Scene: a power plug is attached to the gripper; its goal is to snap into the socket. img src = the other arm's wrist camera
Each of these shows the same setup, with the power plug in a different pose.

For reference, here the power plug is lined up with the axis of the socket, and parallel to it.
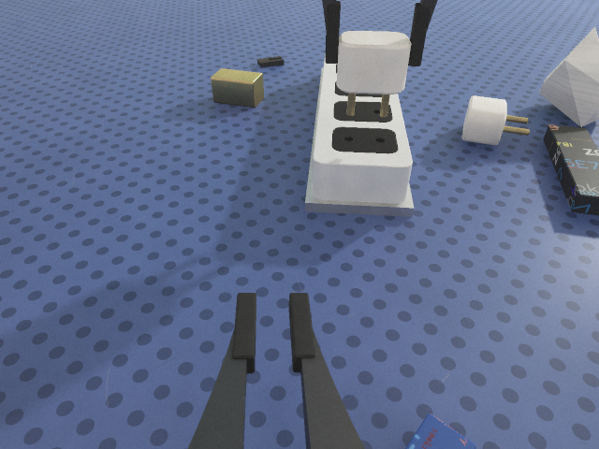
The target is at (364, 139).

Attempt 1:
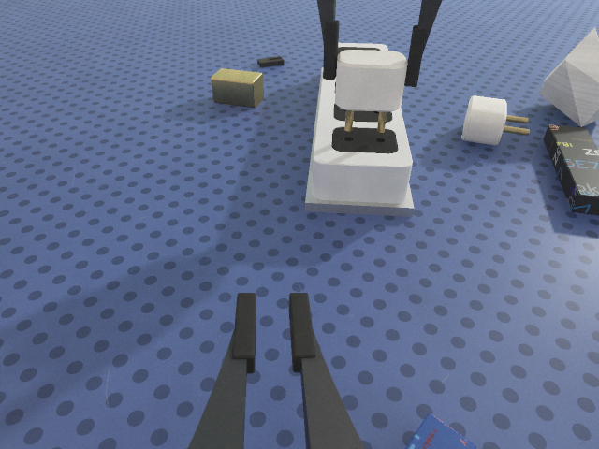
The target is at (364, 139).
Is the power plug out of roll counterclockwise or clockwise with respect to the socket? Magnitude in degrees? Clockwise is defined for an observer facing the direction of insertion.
0.0°
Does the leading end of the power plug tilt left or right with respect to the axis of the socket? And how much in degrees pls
Left, 0.2°
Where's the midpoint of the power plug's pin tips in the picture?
(364, 131)

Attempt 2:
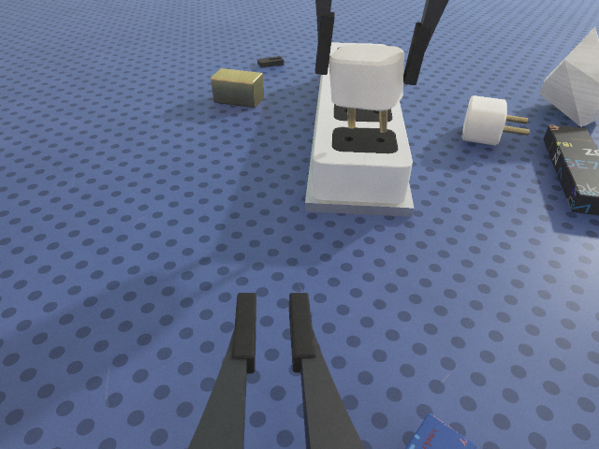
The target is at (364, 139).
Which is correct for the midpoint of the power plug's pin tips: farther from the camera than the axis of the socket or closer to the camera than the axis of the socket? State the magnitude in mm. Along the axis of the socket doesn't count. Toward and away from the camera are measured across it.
Closer, 7.3 mm
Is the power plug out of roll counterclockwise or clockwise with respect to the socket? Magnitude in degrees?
Clockwise, 22.6°
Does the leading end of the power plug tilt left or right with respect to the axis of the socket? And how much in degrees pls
Right, 6.3°
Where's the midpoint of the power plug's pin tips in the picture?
(367, 129)

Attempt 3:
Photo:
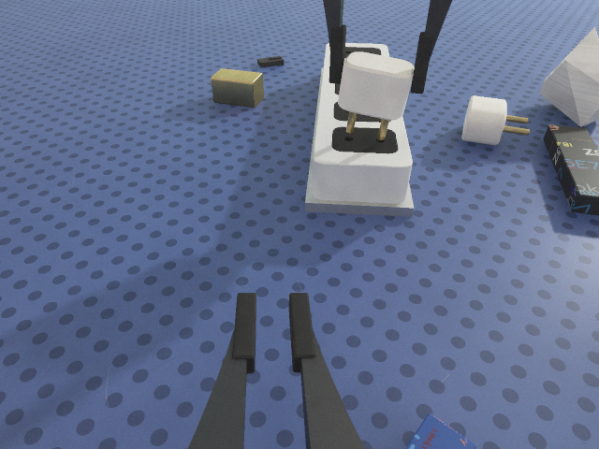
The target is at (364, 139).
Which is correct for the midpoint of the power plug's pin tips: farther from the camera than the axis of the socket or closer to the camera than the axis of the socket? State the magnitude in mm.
Closer, 2.5 mm
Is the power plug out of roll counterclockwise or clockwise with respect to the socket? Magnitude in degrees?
Clockwise, 12.5°
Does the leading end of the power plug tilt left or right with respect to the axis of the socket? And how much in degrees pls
Left, 5.2°
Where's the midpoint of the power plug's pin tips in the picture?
(365, 135)

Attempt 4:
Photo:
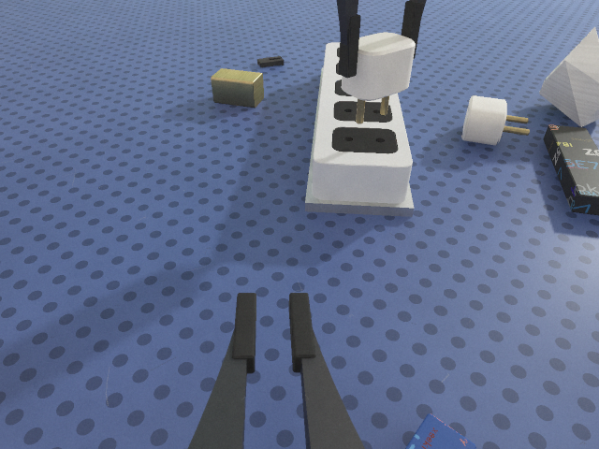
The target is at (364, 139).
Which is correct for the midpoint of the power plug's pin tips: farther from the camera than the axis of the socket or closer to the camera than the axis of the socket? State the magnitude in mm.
Farther, 1.9 mm
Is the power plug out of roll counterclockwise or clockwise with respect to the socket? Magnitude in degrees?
Counterclockwise, 40.5°
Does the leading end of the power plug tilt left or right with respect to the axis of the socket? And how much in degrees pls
0.0°
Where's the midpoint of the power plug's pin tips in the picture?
(371, 118)

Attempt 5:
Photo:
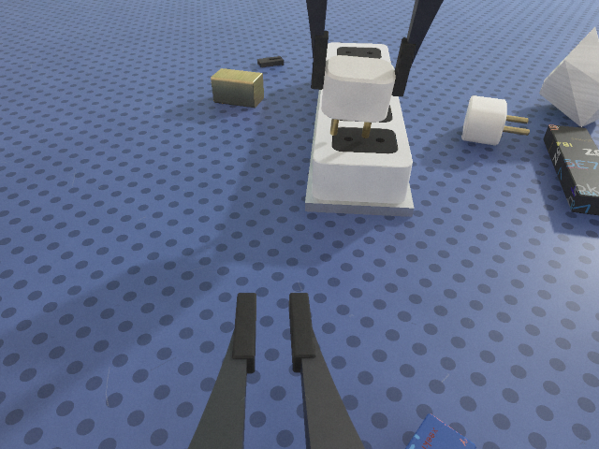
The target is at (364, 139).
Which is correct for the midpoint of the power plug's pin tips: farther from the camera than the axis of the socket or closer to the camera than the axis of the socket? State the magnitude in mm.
Closer, 1.3 mm
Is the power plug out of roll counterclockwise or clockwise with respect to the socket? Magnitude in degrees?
Counterclockwise, 1.1°
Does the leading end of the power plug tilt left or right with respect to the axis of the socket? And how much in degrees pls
Left, 4.3°
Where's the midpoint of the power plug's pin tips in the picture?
(349, 135)

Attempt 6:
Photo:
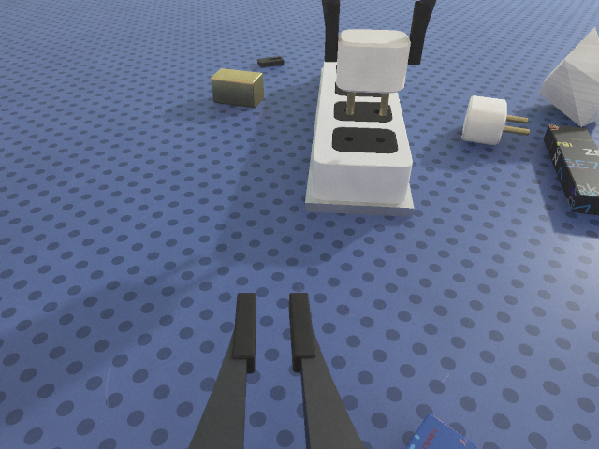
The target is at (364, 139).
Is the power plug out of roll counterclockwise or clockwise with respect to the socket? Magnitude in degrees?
0.0°
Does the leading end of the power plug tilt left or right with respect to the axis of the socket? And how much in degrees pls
Right, 0.1°
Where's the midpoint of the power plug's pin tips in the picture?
(366, 114)

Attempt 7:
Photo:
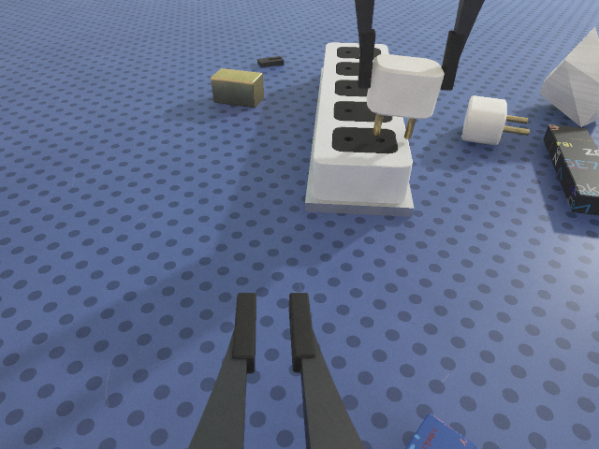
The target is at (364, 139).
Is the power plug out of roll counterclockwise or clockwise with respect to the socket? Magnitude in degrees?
Counterclockwise, 1.6°
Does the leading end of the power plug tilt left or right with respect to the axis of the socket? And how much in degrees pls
Left, 4.9°
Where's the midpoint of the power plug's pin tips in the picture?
(391, 136)
